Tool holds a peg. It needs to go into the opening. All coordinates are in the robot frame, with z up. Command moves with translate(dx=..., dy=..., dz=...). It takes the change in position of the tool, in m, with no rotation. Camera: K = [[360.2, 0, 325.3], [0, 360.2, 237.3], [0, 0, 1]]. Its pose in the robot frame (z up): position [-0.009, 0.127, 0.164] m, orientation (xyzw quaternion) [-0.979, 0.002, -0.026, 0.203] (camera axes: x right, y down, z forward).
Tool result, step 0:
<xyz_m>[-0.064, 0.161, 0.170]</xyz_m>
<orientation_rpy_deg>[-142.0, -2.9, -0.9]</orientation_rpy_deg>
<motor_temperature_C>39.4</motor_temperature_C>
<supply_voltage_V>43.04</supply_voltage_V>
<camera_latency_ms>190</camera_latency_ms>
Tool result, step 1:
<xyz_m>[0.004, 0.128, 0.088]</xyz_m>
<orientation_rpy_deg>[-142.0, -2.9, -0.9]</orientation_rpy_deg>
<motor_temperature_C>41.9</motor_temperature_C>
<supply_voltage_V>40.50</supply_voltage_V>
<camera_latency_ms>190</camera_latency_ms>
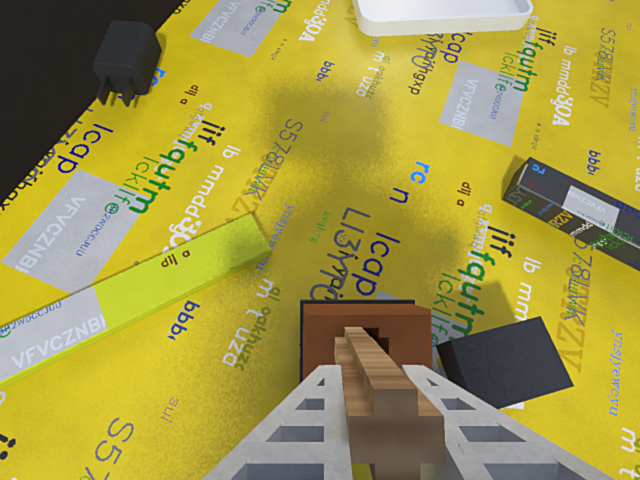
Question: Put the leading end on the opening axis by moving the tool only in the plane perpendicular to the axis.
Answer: translate(dx=0.006, dy=-0.001, dz=0.000)
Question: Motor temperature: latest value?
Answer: 41.9 C
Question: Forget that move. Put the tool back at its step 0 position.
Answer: translate(dx=-0.068, dy=0.033, dz=0.082)
